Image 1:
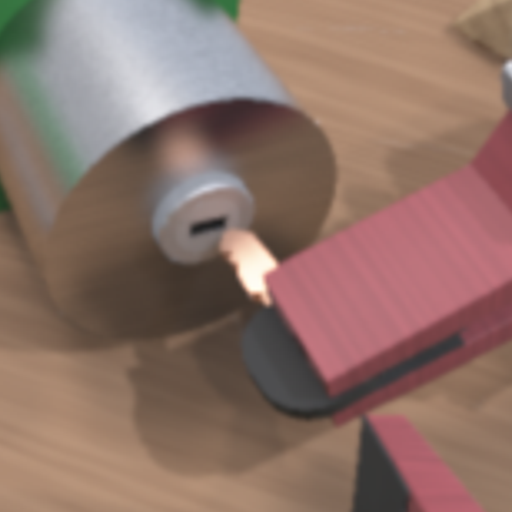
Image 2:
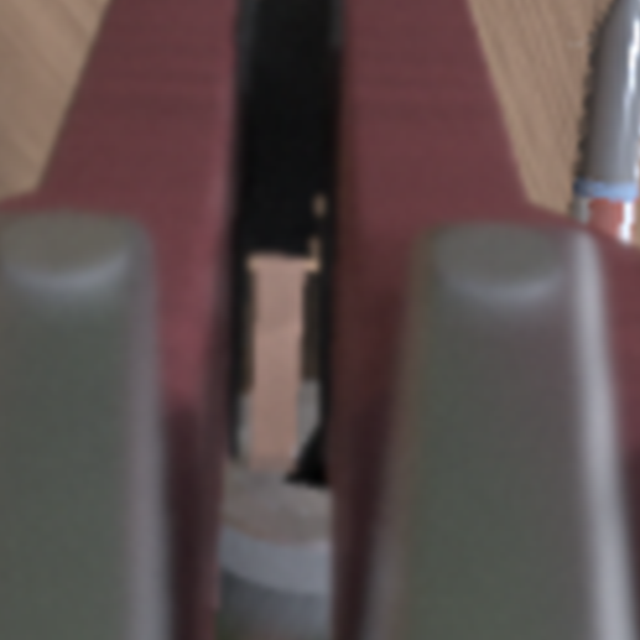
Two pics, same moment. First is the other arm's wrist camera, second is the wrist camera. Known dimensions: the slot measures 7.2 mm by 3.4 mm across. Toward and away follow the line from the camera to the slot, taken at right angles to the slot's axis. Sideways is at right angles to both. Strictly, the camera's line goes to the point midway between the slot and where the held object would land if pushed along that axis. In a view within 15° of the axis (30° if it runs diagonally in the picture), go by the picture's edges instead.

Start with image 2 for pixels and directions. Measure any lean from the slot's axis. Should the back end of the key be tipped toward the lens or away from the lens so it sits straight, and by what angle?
Away from the lens, 4.3°

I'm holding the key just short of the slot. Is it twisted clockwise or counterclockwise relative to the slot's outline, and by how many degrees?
Counterclockwise, 18.3 degrees.

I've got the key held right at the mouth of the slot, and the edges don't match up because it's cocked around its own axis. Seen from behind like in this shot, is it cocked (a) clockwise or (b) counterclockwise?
b

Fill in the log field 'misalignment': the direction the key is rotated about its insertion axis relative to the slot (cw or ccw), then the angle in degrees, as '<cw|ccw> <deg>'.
ccw 18.3

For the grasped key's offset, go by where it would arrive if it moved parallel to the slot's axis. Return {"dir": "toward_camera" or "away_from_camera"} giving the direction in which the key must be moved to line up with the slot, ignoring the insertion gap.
{"dir": "away_from_camera"}

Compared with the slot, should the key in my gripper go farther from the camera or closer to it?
It should go farther from the camera.

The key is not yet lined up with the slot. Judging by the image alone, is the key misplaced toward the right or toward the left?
Toward the left

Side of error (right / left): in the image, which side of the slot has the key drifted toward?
Left
